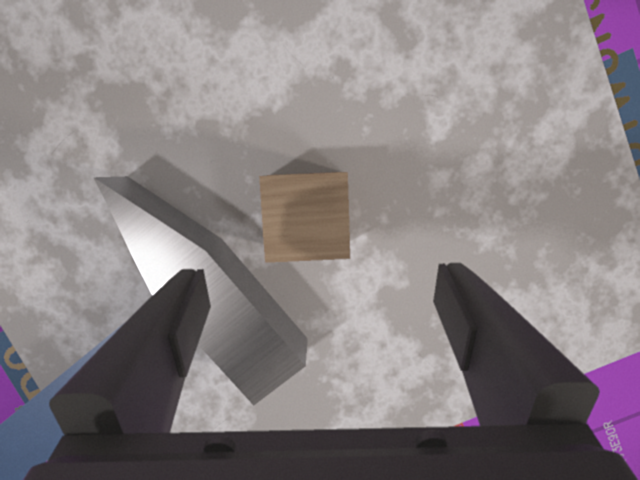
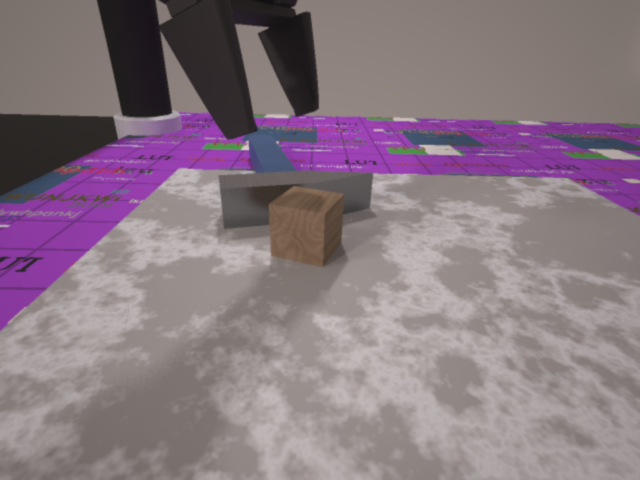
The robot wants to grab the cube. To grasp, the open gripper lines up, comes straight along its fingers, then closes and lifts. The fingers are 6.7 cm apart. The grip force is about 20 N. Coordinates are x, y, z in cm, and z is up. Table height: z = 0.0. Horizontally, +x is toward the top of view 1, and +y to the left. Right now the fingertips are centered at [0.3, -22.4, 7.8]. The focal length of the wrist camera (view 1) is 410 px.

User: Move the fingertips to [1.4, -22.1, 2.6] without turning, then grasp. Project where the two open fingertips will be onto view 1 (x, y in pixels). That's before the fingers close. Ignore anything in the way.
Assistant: [233, 224] and [395, 220]

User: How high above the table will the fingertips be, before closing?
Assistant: 2.6 cm

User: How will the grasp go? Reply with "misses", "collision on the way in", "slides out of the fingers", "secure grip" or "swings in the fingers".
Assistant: secure grip

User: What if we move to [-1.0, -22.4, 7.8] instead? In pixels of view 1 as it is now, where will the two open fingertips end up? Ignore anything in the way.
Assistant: [209, 327] and [433, 322]

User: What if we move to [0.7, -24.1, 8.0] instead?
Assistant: [265, 275] and [498, 270]

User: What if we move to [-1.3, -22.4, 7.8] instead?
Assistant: [210, 337] and [432, 332]

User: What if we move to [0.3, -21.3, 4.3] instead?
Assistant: [204, 260] and [381, 256]

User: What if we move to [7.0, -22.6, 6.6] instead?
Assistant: [213, 55] and [441, 50]

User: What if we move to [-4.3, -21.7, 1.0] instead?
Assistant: [236, 339] and [377, 336]

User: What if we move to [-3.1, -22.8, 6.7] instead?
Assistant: [235, 374] and [435, 369]

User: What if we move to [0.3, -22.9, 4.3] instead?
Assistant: [245, 261] and [422, 257]
